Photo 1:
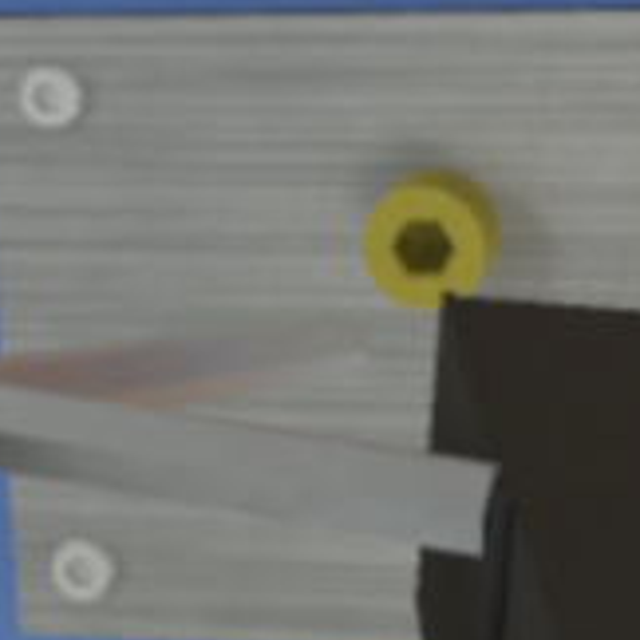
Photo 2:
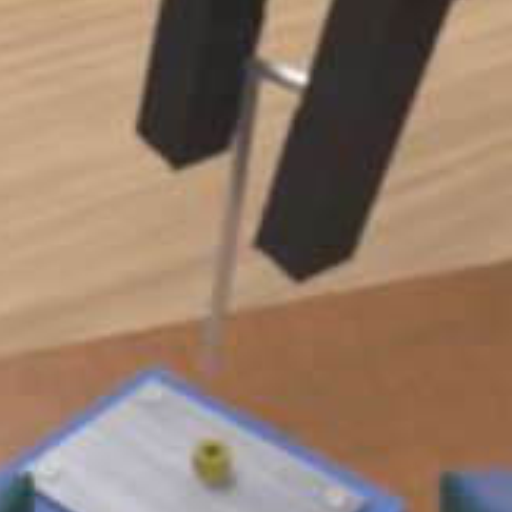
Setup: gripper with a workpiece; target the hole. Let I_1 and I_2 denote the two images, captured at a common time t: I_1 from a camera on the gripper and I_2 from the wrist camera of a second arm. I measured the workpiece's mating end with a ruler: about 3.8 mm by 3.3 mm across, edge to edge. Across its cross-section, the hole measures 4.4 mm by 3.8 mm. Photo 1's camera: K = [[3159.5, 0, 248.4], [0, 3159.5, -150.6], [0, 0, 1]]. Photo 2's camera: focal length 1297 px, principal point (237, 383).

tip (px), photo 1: (341, 345)
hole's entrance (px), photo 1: (422, 248)
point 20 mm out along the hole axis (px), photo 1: (355, 329)
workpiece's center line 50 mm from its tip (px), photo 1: (70, 387)
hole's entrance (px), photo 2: (211, 450)
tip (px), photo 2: (208, 374)
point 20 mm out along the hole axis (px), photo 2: (210, 382)
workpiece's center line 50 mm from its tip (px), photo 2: (241, 157)
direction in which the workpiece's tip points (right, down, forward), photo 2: [-0.14, 0.87, 0.47]
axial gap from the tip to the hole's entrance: 22 mm
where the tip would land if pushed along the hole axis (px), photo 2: (209, 450)
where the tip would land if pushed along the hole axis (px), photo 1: (417, 254)

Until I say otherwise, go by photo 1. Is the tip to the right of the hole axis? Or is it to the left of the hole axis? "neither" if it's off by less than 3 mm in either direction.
neither

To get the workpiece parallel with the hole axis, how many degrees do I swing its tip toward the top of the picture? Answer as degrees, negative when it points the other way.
14

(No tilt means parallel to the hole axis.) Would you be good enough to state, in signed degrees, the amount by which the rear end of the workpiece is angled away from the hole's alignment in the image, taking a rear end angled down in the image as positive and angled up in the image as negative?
-14°

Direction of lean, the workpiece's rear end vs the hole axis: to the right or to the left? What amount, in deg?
left, 1°

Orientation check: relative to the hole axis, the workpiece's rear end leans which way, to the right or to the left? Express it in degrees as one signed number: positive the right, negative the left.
-1

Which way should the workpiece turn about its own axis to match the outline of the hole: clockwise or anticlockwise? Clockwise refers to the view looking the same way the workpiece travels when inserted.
anticlockwise

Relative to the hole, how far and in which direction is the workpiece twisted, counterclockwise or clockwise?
It's twisted 8° clockwise.
